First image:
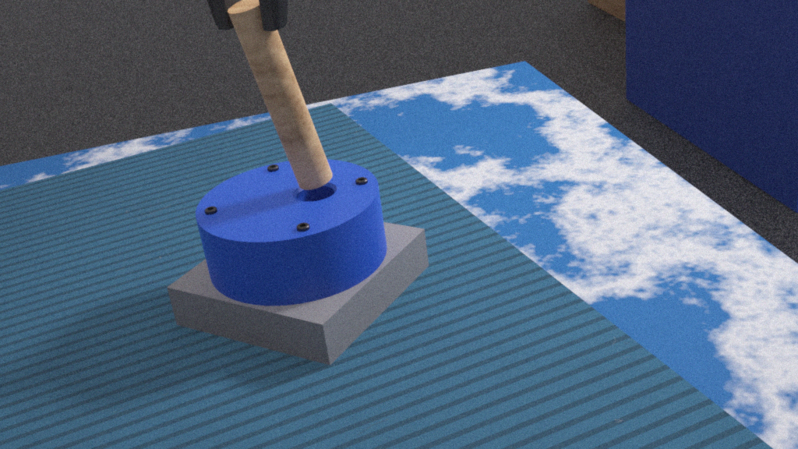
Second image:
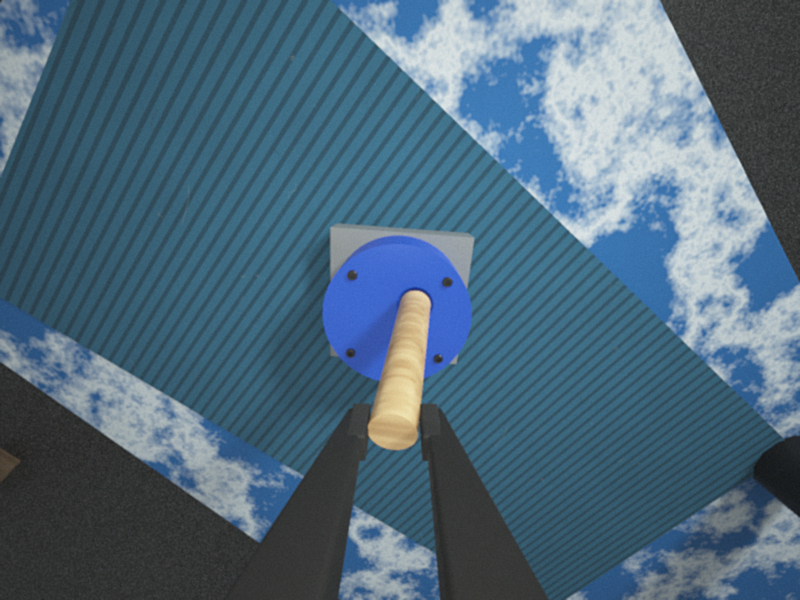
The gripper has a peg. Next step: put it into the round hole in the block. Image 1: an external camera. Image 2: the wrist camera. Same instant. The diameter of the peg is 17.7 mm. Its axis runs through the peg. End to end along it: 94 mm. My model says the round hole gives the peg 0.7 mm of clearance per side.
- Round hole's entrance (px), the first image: (314, 191)
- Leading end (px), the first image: (315, 179)
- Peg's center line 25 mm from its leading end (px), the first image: (298, 136)
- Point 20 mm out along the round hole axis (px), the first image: (308, 154)
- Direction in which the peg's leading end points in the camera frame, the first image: [0.28, 0.81, 0.52]
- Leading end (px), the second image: (415, 304)
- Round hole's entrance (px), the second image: (414, 304)
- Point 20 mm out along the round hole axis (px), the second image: (416, 317)
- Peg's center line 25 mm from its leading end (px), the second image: (411, 326)
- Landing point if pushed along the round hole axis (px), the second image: (415, 301)
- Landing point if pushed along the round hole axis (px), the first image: (317, 189)
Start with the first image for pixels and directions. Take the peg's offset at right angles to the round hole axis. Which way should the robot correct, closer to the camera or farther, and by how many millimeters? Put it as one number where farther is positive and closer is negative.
-2 mm
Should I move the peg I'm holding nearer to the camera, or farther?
I should move it nearer.
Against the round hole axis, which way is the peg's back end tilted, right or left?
Left
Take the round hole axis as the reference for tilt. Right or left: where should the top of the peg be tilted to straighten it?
right
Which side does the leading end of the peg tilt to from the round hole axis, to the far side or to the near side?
Far side
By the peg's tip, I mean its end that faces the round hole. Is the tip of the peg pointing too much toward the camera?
No
